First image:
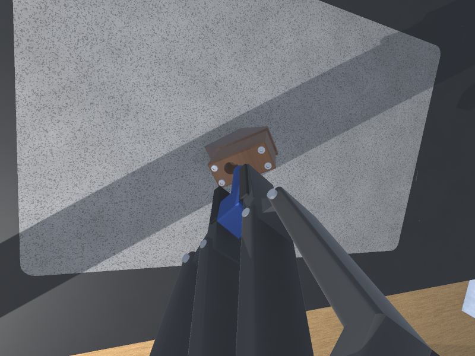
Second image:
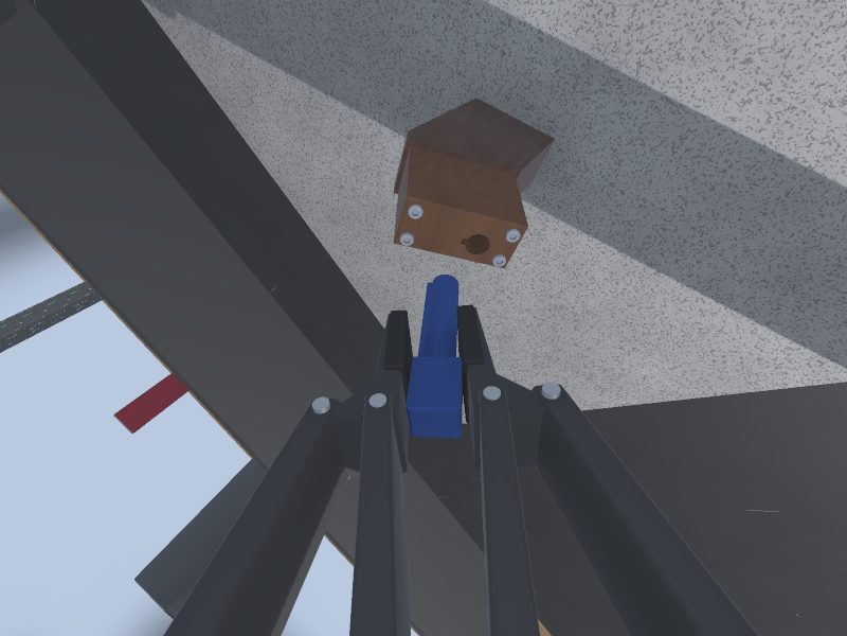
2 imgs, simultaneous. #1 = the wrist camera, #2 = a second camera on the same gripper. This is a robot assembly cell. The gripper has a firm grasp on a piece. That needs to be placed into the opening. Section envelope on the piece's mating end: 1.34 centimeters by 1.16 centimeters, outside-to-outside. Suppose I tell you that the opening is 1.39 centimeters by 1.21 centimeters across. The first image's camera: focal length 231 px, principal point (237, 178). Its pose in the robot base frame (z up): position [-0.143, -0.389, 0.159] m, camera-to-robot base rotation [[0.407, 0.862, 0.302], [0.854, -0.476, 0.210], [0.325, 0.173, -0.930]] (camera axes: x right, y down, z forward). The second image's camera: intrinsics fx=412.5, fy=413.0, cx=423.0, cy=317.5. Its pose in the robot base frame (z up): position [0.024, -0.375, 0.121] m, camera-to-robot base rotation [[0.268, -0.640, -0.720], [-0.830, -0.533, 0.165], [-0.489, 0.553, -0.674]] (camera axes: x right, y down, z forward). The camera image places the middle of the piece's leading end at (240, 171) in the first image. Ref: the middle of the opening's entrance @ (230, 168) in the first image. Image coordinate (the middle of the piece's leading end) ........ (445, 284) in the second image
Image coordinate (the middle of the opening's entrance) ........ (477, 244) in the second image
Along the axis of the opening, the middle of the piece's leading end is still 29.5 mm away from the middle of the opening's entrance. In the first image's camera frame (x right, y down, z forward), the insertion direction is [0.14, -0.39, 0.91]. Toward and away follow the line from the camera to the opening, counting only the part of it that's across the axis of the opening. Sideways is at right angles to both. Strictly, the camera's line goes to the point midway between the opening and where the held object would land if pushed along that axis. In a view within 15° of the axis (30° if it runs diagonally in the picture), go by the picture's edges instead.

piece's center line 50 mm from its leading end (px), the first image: (239, 203)
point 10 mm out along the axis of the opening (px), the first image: (228, 172)
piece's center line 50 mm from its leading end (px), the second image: (438, 376)
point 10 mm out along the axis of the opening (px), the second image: (479, 258)
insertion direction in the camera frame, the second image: [0.01, -0.74, 0.67]
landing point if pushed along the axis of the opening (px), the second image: (444, 241)
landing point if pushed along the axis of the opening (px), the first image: (245, 159)
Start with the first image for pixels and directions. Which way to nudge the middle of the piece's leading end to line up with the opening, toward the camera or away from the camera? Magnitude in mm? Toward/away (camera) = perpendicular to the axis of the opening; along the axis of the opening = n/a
away, 13.1 mm
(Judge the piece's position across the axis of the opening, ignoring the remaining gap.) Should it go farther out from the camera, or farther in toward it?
Farther out from the camera, 13.1 mm.
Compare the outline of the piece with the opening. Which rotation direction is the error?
Counterclockwise
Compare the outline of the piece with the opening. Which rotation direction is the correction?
Clockwise
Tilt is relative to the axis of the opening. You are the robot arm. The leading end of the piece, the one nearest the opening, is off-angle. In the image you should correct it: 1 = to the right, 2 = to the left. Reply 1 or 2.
1
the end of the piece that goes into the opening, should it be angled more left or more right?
right
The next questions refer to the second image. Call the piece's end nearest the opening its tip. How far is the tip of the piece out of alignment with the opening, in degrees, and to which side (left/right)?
4 degrees, right
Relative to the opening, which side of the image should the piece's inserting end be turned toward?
Left
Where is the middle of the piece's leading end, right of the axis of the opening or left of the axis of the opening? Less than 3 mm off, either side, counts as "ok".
left
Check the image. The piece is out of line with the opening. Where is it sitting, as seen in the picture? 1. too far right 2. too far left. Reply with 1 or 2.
2
